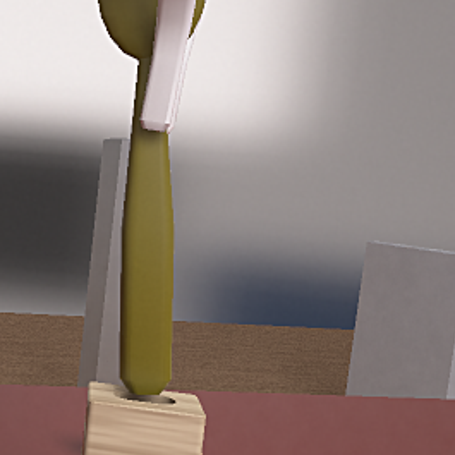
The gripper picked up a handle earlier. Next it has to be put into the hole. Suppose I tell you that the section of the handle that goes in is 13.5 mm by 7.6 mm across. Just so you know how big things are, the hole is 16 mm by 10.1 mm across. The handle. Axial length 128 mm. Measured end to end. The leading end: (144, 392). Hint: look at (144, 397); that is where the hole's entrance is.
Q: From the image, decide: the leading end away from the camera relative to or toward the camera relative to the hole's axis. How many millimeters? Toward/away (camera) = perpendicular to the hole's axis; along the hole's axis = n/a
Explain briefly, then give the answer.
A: Leading end at (144, 392), hole at (144, 397)
Gap along the axis ≈ 0.5 mm
Pushed straight in, it lands at (144, 394)
Its miss has a component of 2.8 px away from the camera
Scale that way ≈ 0.85 px/mm
Offset = 2.8 / 0.85 = 3.3 mm
=> Away, 3.3 mm

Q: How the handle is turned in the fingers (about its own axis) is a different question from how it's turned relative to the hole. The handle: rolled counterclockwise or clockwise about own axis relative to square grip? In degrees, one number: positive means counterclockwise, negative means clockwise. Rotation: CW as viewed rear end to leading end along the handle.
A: 13

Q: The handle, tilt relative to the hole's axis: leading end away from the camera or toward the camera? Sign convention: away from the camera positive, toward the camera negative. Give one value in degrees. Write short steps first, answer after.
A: If it were straight, the handle would be seen about 77° from end-on
It's seen about 77° from end-on
Its rear end leans 77 - 77 = 0°
=> 0

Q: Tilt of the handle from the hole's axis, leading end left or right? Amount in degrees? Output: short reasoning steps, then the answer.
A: Leading end at (144, 392)
50 mm back along its center line: (148, 204)
If it were straight, that would be at (166, 205)
The difference has a component of 18.4 px left
At about 3.99 px/mm, that's 18.4 / 3.99 = 4.6 mm
Its rear end leans asin(4.6 / 50) = 5° that way, so its leading end points right
=> Right, 5 deg
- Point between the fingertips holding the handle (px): (155, 131)
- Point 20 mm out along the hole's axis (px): (153, 322)
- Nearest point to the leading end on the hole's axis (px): (144, 395)
